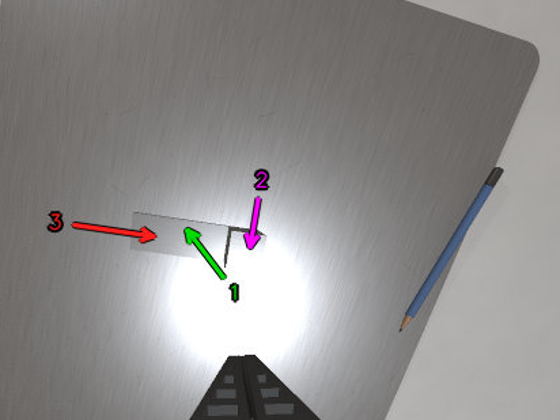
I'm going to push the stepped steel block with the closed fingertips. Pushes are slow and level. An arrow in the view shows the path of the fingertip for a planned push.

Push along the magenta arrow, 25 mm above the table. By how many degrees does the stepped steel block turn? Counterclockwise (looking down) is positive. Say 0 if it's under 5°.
-36
